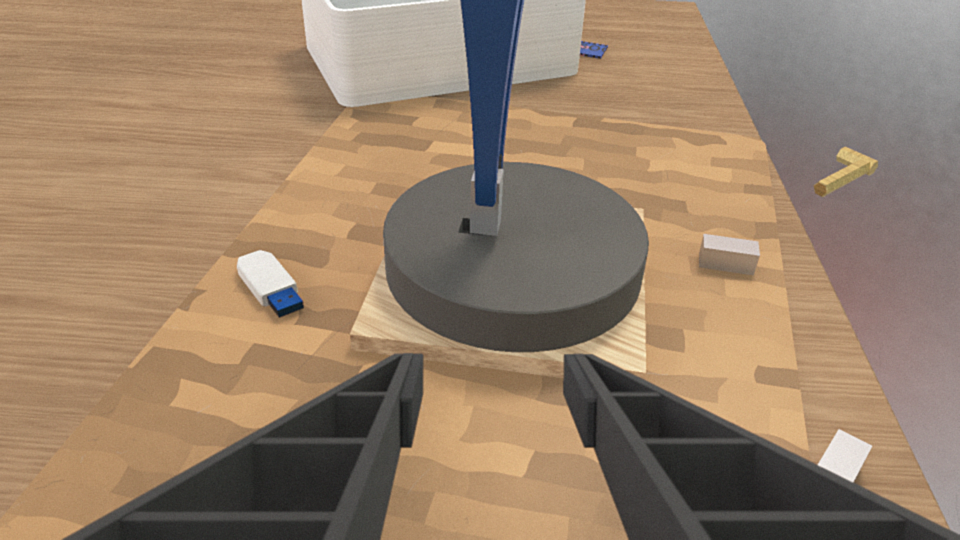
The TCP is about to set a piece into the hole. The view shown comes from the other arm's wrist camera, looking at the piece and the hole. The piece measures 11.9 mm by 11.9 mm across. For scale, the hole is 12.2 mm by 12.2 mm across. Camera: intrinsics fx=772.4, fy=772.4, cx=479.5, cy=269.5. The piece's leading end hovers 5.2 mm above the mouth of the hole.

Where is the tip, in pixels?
(485, 226)
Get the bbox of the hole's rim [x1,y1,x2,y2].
[457, 217, 489, 235]
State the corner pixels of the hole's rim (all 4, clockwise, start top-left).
(462, 217), (489, 220), (485, 235), (457, 232)
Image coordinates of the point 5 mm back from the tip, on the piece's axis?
(485, 217)
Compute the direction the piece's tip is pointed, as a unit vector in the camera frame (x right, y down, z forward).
[-0.03, 0.79, 0.61]
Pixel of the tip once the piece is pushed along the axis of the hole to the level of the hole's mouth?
(485, 236)
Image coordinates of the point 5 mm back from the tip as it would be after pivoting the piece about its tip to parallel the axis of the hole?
(485, 217)
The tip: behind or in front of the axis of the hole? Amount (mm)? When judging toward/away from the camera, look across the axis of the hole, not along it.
in front, 7.5 mm
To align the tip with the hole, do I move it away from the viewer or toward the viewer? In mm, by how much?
away, 7.5 mm
